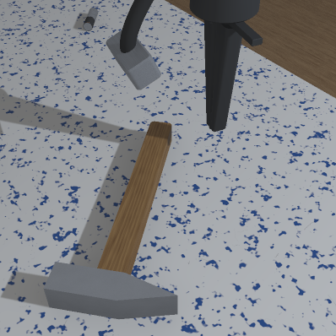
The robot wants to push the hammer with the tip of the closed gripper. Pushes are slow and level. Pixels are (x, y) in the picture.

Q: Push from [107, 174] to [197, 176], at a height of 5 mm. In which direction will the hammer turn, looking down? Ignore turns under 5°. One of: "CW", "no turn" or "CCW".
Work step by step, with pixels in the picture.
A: In the picture, it goes mostly right.
The center of mass is at [106, 279]. Projected to the push's height, it's at [107, 285].
The push's line passes above the center of mass.
Pushing right, above the center of mass, turns it clockwise.
Answer: CW
